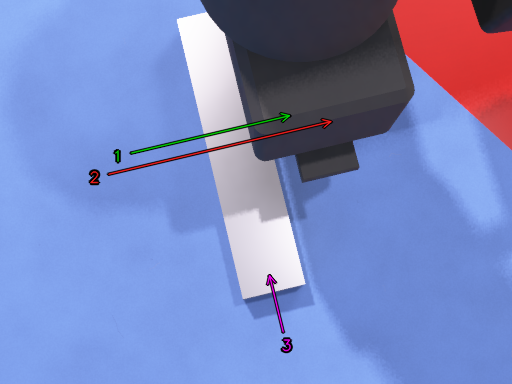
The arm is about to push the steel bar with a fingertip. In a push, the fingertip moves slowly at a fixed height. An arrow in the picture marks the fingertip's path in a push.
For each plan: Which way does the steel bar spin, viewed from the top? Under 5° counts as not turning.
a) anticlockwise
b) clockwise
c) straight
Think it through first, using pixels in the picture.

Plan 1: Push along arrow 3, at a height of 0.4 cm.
Center of mass: (239, 151)
Path: (283, 332) to (269, 275)
The line of the push goes through the center of mass.
That leaves almost no lever to turn it.
Answer: c
